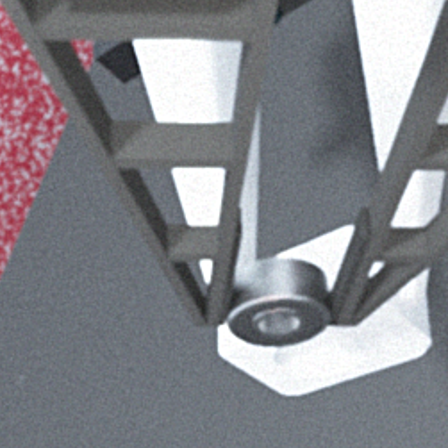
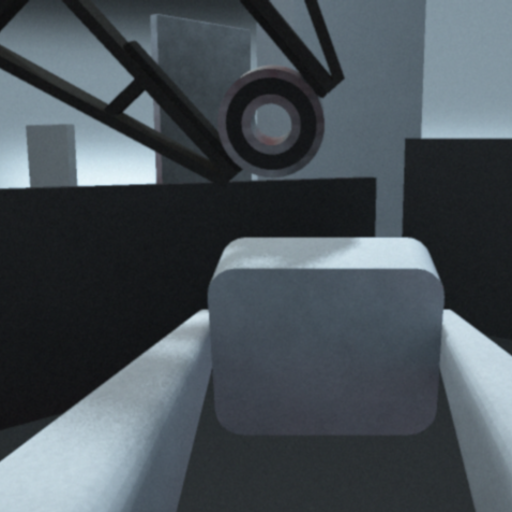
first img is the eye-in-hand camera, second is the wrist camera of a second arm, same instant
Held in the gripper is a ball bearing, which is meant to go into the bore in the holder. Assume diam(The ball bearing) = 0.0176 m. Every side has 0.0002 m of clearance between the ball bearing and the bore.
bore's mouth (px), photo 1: (319, 355)
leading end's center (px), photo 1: (276, 285)
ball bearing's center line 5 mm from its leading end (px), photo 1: (277, 311)
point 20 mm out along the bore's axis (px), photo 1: (325, 447)
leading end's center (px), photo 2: (271, 124)
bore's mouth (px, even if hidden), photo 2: (334, 315)
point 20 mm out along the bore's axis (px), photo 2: (333, 275)
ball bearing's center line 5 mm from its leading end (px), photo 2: (273, 120)
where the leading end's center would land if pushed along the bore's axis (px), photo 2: (269, 127)
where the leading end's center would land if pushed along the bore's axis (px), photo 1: (275, 270)
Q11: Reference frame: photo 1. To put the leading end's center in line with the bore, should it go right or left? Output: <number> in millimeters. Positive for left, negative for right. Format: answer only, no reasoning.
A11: -7.0
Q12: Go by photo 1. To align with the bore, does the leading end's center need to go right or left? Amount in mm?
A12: 7.0 mm right
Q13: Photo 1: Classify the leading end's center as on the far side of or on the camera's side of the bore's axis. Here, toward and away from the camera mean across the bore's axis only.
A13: camera's side
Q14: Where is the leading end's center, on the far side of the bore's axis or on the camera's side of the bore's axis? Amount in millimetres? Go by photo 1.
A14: 33.5 mm to the camera's side
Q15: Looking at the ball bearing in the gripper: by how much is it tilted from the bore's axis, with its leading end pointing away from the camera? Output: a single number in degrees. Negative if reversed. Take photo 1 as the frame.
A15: 0
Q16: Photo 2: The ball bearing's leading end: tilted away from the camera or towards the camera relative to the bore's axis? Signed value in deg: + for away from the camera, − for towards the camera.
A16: 0
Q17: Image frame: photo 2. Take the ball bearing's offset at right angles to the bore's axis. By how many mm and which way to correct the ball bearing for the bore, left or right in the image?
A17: 13.9 mm right
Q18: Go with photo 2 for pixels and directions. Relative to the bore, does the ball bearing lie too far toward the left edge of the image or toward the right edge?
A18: It lies too far toward the left edge.
